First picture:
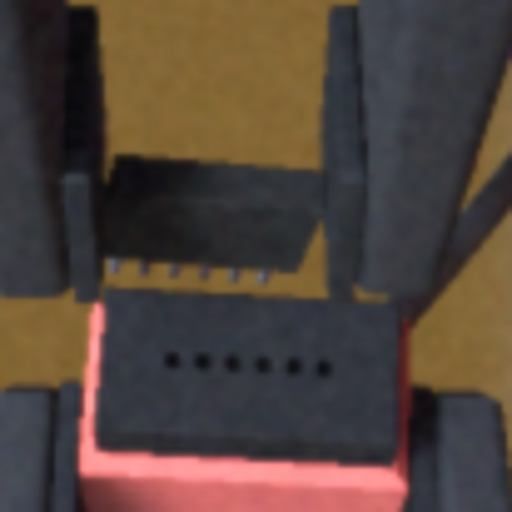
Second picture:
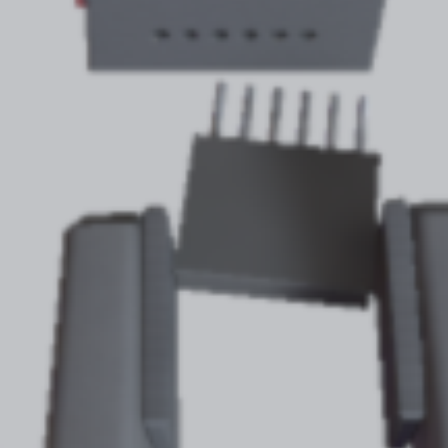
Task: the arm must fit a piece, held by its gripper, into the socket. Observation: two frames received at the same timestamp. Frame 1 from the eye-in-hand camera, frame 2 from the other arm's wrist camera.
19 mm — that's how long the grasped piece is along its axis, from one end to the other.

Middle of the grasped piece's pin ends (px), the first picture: [188, 274]
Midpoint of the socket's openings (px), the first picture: [249, 363]
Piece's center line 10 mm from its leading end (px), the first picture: [204, 228]
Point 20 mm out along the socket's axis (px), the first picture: [255, 274]
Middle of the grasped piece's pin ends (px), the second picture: [292, 91]
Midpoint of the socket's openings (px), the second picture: [233, 35]
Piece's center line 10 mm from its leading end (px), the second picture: [282, 191]
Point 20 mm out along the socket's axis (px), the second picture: [238, 250]
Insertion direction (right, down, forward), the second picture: [-0.03, -0.77, 0.64]
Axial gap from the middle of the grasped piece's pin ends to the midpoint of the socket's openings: 1.1 mm
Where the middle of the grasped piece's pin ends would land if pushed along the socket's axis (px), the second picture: [292, 81]
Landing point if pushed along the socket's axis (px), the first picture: [189, 279]
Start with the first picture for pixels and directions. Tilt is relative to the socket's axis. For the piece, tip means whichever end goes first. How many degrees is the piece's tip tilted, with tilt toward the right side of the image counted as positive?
-8°
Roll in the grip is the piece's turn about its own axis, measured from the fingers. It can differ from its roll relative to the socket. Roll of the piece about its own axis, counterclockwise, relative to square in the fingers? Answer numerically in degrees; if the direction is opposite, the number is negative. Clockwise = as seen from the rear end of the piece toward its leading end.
-2
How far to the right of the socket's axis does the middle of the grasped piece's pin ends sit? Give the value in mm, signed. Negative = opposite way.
-5.2
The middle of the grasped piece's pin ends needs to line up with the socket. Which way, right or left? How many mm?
5.2 mm right
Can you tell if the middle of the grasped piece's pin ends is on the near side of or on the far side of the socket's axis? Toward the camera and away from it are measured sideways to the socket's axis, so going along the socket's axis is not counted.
Far side
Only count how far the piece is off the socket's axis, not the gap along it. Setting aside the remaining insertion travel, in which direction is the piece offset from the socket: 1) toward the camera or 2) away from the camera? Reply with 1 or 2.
2
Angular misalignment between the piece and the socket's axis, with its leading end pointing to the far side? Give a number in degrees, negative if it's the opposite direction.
0
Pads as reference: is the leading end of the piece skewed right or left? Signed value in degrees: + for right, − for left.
-8
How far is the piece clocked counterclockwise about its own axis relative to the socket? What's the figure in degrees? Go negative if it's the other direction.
2
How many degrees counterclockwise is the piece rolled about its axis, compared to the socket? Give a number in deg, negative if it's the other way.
2
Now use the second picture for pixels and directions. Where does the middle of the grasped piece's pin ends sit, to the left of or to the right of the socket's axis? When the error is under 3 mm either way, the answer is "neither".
Right
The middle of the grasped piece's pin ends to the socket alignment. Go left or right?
Left
